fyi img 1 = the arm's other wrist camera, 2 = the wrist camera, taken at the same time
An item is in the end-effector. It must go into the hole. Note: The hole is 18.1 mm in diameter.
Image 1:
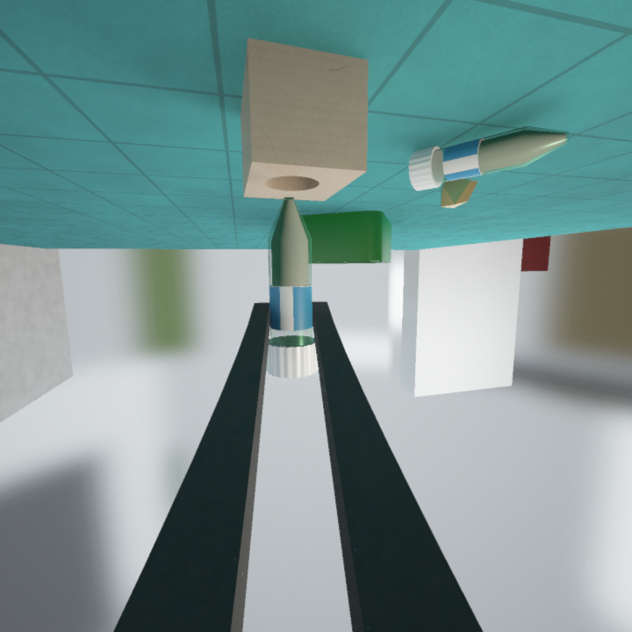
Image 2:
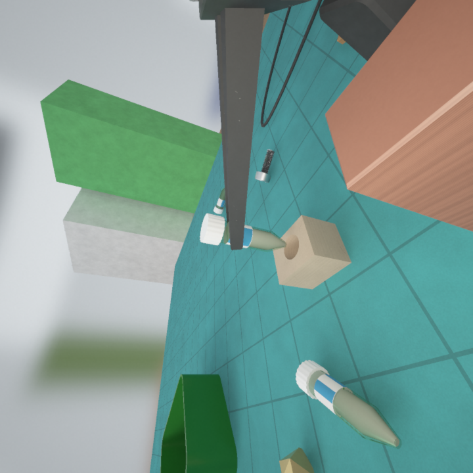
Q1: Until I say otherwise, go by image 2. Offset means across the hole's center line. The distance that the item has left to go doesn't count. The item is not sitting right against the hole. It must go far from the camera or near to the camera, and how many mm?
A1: Near to the camera, by 0.9 mm.
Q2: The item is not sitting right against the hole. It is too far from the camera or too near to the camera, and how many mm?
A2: Too far from the camera, by 0.9 mm.
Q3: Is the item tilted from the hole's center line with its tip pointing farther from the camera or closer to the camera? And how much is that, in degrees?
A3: 0 deg
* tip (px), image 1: (288, 198)
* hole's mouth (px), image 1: (292, 184)
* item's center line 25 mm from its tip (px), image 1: (290, 273)
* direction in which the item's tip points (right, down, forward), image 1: [-0.01, -0.99, -0.13]
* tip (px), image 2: (285, 244)
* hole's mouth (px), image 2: (291, 246)
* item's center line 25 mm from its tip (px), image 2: (253, 238)
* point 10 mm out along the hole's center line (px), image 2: (278, 244)
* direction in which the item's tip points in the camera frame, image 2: [0.93, 0.20, 0.32]
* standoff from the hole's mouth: 4.5 mm
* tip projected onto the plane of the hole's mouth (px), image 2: (290, 245)
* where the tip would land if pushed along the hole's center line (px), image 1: (288, 184)
